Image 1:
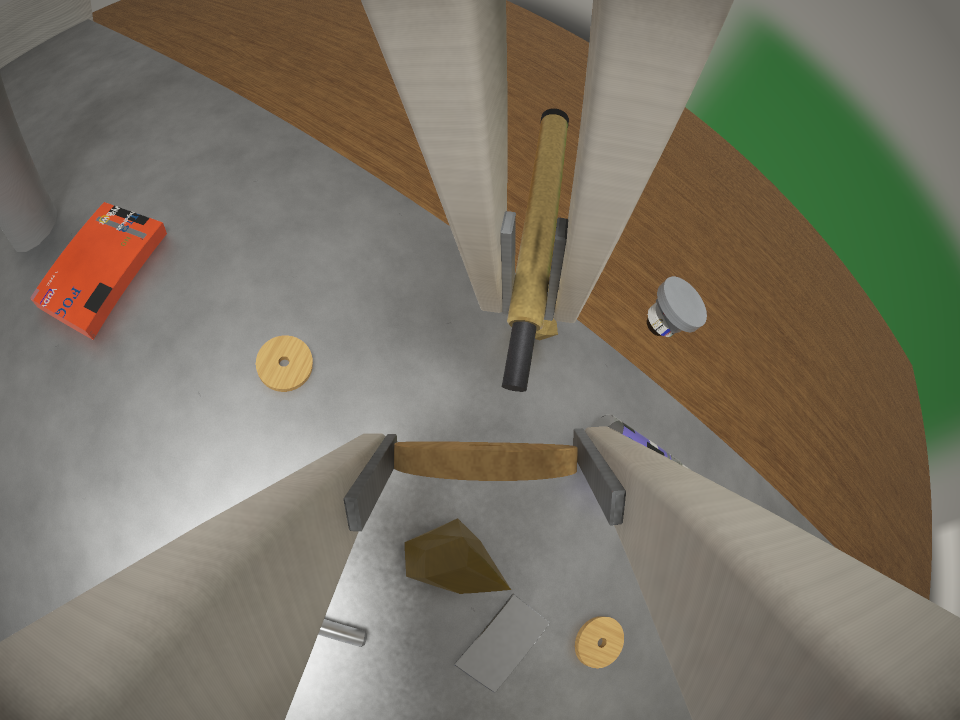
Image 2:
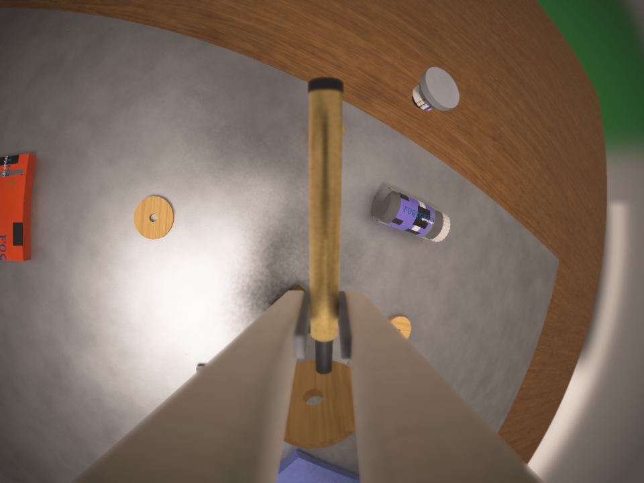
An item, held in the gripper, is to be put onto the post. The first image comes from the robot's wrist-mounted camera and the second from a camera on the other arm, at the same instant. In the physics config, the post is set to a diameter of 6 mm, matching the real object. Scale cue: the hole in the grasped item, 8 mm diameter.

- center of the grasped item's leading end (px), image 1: [485, 445]
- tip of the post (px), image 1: [514, 388]
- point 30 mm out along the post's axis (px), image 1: [491, 514]
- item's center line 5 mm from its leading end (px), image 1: [485, 467]
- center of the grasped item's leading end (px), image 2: [313, 396]
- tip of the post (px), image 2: [323, 368]
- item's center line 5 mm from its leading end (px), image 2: [315, 403]
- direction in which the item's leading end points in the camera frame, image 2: [-0.15, -0.90, -0.41]
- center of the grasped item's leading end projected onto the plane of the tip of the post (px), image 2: [312, 371]
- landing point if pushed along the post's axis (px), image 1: [497, 384]

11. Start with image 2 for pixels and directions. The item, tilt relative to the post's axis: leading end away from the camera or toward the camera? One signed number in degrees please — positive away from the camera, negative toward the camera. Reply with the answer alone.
-7

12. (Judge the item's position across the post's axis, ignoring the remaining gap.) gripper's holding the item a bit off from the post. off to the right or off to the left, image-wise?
to the left

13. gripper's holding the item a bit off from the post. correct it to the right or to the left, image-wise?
to the right

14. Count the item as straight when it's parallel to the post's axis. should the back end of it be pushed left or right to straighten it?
left

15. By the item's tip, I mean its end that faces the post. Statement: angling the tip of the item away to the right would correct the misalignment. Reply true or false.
true

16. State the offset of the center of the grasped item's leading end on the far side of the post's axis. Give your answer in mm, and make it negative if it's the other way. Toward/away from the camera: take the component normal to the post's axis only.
-1

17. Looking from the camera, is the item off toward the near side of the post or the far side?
Near side

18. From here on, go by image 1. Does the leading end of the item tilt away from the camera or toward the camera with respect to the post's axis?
toward

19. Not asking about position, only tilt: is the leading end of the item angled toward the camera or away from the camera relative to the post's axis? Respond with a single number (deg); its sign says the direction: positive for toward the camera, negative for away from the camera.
7
